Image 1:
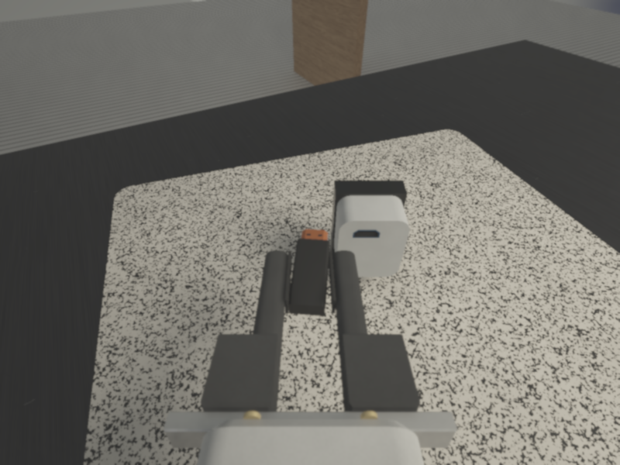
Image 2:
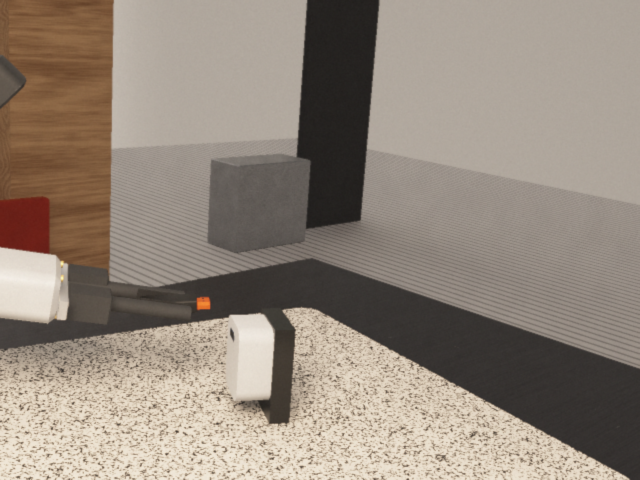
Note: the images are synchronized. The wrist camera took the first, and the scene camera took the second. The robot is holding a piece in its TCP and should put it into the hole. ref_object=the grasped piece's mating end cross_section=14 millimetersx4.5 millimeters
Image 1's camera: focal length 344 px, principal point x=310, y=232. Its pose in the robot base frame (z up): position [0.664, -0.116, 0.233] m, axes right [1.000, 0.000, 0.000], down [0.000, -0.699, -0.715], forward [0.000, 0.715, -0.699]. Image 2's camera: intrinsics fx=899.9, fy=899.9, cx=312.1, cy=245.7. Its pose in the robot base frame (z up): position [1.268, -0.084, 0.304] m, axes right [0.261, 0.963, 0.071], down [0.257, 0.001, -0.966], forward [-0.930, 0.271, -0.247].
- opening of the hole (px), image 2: x=232, y=334
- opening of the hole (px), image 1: x=366, y=233
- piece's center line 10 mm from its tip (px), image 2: x=195, y=303
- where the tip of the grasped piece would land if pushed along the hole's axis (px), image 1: x=314, y=218
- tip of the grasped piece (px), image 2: x=209, y=302
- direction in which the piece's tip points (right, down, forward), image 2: [0.98, -0.03, 0.17]
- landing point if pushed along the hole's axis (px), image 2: x=225, y=302
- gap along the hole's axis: 11.3 mm
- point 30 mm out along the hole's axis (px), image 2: x=188, y=335

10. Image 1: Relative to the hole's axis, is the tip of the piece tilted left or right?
right

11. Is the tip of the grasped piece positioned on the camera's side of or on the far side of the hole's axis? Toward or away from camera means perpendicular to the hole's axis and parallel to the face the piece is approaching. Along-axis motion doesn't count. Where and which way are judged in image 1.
camera's side

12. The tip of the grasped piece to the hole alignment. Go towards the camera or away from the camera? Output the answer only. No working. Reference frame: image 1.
away
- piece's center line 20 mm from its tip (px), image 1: x=311, y=260

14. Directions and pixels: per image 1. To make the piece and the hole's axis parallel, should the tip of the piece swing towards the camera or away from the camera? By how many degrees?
3° away

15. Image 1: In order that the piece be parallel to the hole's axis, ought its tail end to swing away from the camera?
no
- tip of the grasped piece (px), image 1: x=314, y=231
